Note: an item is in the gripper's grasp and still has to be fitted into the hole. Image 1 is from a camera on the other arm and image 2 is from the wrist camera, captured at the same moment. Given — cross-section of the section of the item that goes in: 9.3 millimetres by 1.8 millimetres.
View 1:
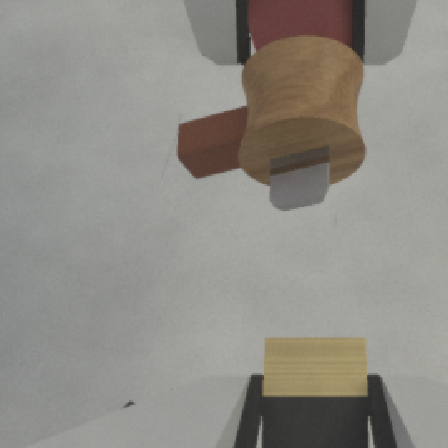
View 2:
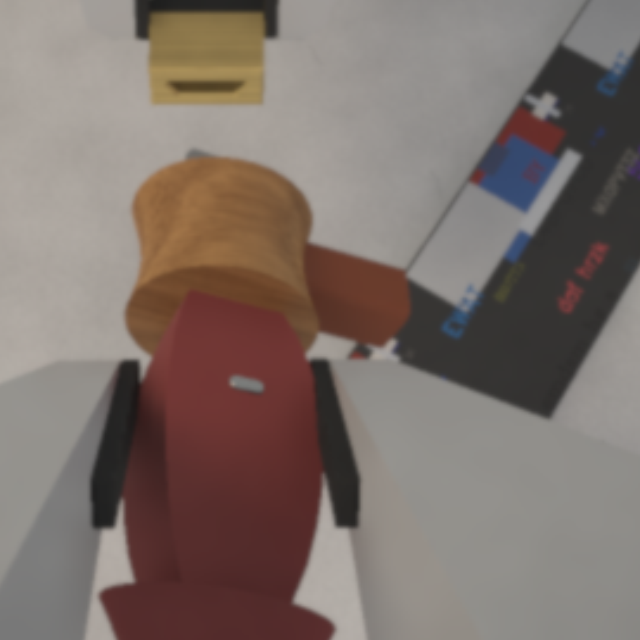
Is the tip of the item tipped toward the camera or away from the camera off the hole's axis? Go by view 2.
Away
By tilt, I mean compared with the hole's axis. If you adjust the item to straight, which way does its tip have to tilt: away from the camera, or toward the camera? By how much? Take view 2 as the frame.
Toward the camera, 7 degrees
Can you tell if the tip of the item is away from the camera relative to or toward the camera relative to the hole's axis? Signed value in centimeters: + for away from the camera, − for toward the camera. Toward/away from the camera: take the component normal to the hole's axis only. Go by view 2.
-0.87
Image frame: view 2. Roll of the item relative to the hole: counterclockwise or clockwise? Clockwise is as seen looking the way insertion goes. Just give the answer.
Clockwise
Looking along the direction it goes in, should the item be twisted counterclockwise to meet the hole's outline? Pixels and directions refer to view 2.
Yes.
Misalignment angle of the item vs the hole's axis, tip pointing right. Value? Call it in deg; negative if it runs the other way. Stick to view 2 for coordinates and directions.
0
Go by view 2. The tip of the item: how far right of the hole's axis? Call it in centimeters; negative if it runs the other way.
+0.19
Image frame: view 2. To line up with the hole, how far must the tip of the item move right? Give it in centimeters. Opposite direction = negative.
-0.19
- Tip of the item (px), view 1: (301, 204)
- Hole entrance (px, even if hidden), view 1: (315, 348)
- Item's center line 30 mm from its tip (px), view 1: (302, 39)
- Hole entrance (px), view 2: (206, 88)
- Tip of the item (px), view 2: (223, 163)
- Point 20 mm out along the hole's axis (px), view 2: (205, 219)
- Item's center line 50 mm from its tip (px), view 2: (220, 581)
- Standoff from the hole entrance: 1.89 cm
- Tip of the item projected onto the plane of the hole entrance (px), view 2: (223, 35)
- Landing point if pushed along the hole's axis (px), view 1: (299, 315)
